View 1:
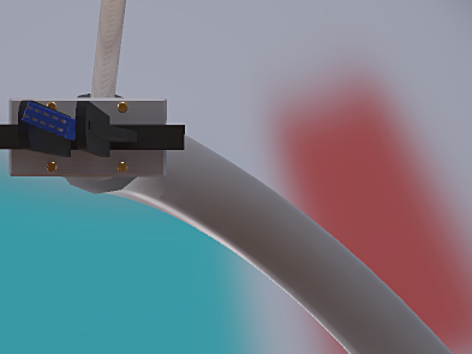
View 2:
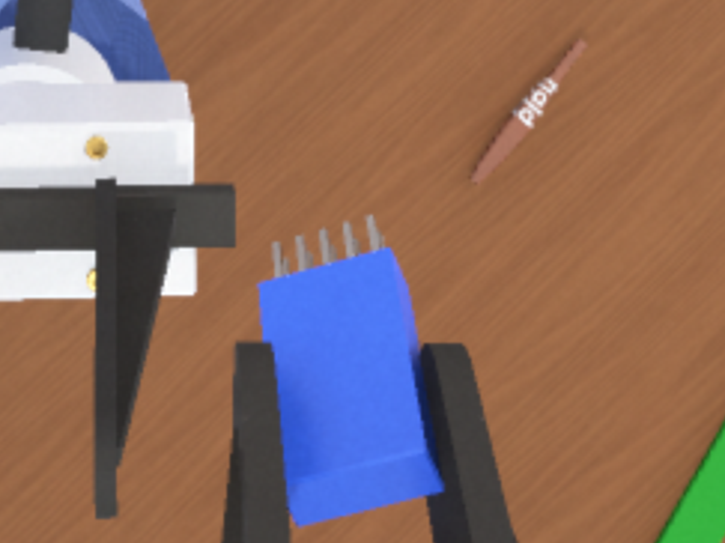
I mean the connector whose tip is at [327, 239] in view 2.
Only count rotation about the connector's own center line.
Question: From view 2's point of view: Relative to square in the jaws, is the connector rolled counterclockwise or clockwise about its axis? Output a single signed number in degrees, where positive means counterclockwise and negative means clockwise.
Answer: 21.5
